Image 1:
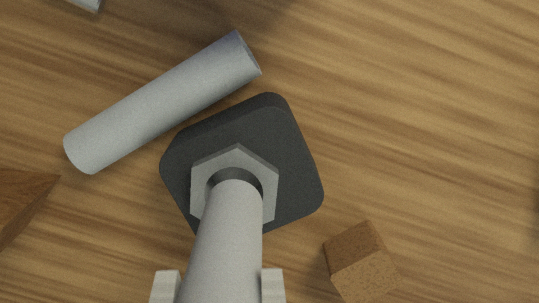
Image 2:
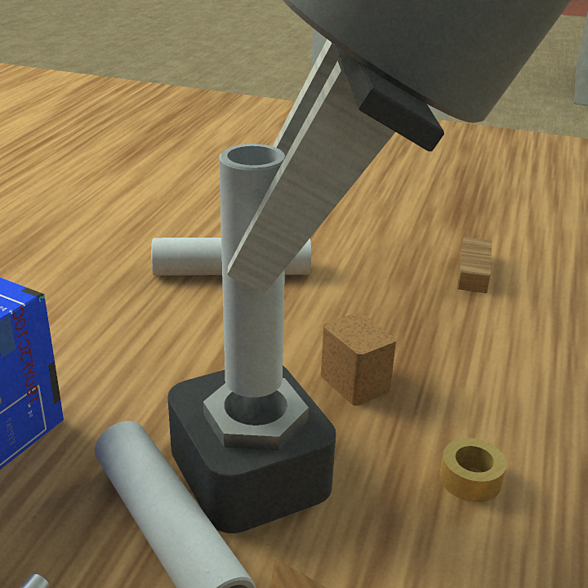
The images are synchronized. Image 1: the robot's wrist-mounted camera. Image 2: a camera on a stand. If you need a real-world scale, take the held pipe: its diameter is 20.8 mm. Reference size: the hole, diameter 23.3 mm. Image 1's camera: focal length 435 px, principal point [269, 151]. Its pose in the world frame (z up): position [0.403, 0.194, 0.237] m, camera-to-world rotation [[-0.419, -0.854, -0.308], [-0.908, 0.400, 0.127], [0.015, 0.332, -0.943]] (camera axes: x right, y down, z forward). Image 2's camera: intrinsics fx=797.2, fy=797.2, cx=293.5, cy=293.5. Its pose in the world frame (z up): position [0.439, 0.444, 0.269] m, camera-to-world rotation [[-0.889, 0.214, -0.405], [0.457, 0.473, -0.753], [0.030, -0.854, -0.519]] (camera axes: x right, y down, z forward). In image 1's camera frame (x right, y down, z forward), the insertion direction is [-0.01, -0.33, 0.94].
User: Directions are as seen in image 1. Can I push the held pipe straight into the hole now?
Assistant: Yes. It's lined up and straight, so push it straight in.
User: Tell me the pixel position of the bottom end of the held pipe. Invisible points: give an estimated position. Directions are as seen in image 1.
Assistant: [234, 205]
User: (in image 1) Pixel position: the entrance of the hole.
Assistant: [233, 194]
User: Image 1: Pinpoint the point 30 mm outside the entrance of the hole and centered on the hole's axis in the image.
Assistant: [227, 233]
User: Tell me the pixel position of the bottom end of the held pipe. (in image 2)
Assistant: [253, 379]
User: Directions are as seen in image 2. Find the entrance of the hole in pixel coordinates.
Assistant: [255, 404]
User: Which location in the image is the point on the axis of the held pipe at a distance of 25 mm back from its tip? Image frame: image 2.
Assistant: [253, 321]
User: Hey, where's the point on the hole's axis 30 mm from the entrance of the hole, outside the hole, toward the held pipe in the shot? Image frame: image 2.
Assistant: [256, 337]
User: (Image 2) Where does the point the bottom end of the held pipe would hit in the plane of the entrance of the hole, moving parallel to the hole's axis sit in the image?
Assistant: [253, 402]
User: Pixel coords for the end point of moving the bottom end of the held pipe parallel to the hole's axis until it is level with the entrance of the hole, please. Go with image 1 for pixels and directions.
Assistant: [236, 192]
